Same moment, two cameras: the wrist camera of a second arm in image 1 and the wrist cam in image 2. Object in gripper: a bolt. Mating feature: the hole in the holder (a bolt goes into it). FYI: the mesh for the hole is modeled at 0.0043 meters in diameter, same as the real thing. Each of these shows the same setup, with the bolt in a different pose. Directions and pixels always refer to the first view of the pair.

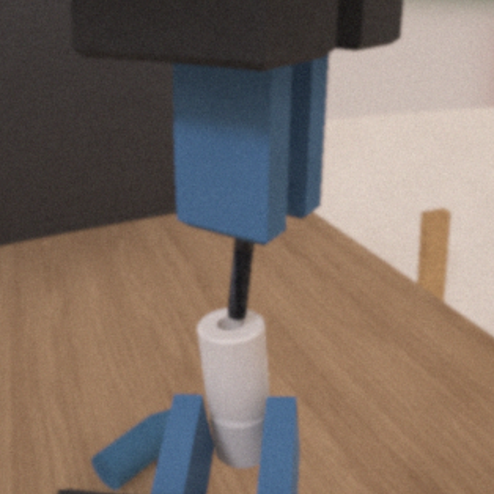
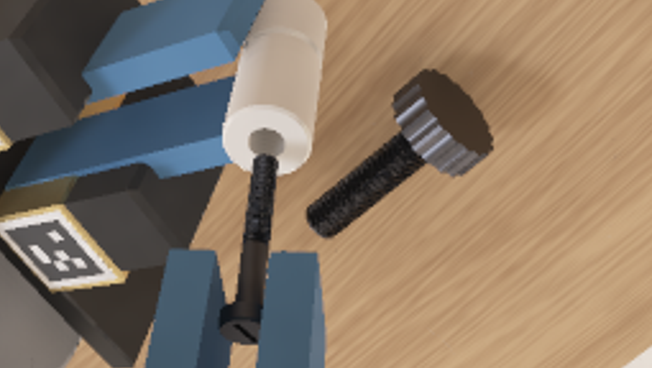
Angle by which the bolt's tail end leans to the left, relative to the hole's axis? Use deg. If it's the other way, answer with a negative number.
-9
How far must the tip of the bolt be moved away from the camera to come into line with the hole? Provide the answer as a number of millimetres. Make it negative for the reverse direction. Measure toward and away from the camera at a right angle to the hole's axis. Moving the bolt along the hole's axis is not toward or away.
0.7
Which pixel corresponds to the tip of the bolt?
(236, 315)
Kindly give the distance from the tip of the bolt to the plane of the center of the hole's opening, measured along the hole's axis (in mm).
1.7 mm

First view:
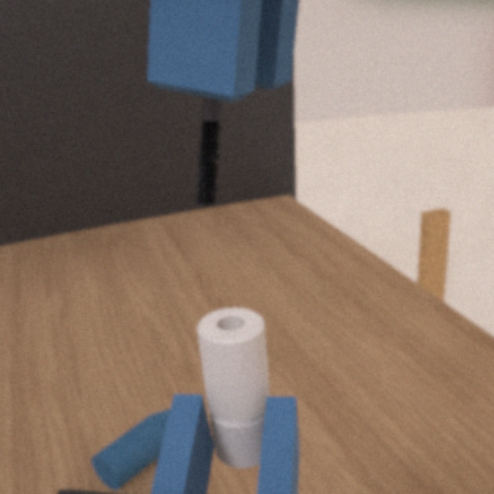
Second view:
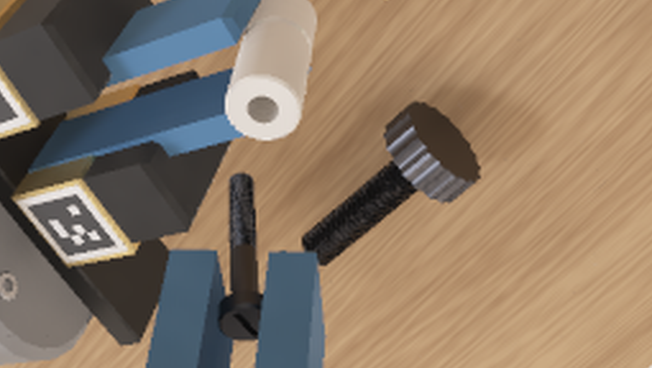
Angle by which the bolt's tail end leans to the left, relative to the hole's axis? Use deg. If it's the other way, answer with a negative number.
-7
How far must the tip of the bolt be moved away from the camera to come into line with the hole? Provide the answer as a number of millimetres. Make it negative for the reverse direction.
-1.5
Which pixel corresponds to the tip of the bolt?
(206, 203)
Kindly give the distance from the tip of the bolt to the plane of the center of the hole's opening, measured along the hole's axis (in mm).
18.9 mm

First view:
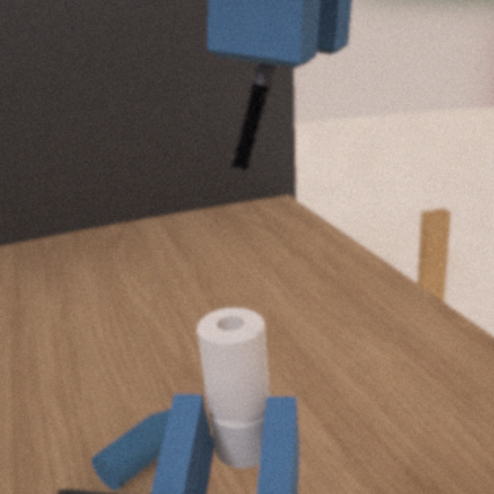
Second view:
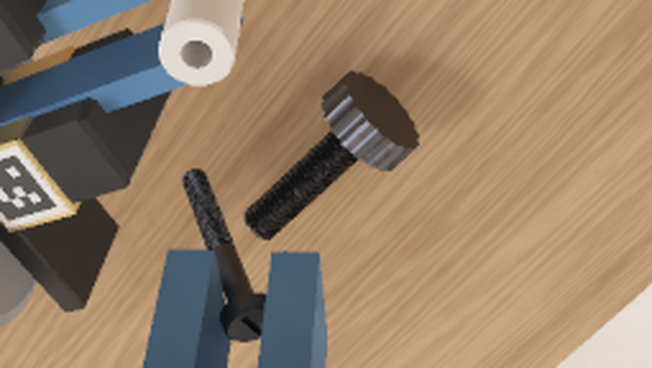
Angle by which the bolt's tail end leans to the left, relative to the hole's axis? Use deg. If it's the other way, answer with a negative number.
-18
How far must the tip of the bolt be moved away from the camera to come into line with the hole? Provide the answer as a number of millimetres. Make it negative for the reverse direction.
-0.3
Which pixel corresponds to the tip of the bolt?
(239, 169)
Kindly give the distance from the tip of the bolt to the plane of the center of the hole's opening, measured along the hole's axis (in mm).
23.9 mm

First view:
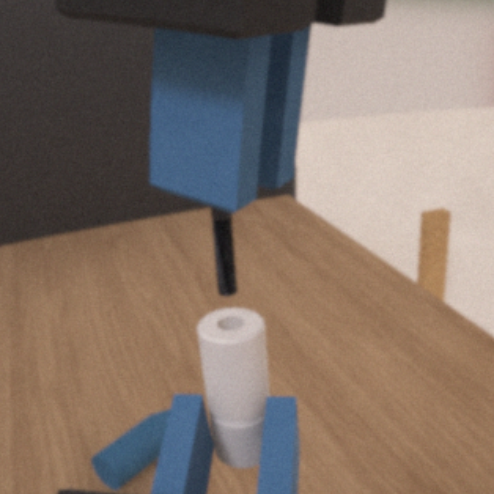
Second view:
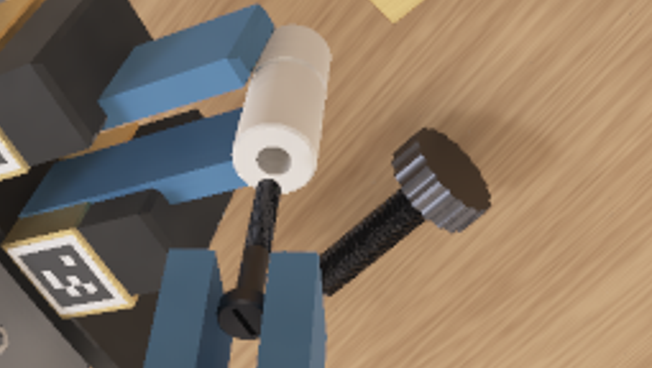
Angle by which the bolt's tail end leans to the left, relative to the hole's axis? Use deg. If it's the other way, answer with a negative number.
0
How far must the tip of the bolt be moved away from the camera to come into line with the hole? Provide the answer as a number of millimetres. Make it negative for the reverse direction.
0.0
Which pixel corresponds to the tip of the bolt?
(227, 292)
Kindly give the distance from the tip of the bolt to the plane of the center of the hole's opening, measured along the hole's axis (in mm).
5.4 mm

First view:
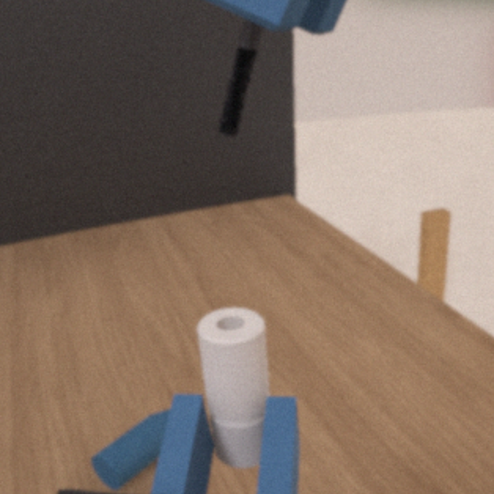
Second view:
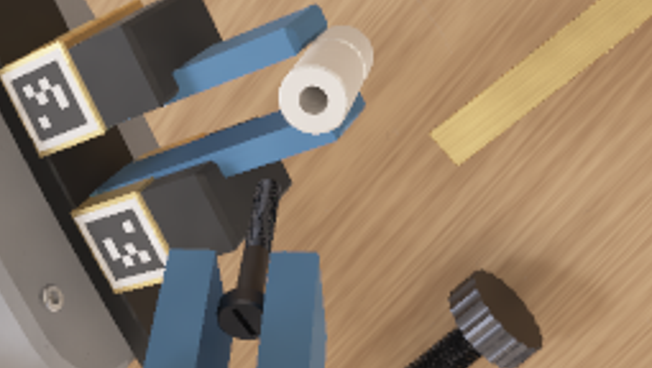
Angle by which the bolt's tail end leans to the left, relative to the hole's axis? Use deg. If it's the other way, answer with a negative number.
-15
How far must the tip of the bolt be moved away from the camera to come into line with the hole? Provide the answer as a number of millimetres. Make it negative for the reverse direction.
0.5
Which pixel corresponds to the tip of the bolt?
(227, 133)
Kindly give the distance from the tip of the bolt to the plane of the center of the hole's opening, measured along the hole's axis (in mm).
29.2 mm
